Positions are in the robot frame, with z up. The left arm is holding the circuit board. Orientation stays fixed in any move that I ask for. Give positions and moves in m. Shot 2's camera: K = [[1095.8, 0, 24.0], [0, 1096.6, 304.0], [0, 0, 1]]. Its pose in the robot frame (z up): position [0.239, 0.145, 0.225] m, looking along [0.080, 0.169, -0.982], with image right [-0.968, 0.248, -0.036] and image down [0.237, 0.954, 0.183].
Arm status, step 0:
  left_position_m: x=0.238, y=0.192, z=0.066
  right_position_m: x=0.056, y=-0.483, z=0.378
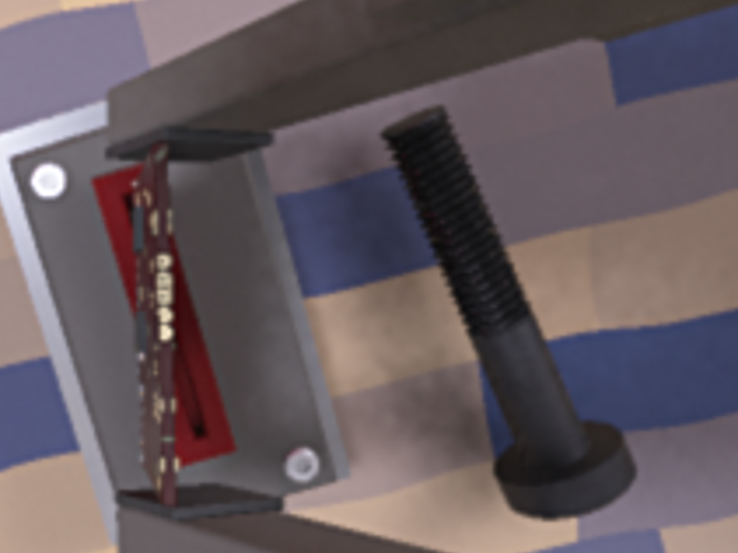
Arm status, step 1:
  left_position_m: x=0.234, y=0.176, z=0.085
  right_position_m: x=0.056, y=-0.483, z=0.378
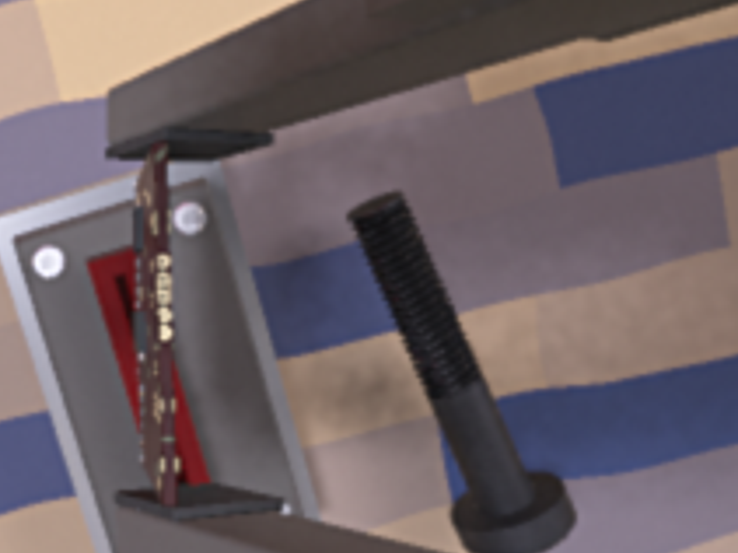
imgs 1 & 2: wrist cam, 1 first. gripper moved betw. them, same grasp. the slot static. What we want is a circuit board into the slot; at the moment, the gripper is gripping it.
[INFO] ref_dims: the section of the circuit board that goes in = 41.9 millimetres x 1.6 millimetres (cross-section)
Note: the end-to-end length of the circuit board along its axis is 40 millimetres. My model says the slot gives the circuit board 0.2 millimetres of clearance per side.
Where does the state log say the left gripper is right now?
x=0.234, y=0.176, z=0.085
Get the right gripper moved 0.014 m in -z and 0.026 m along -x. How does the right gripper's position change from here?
x=-0.026, y=0.000, z=-0.014
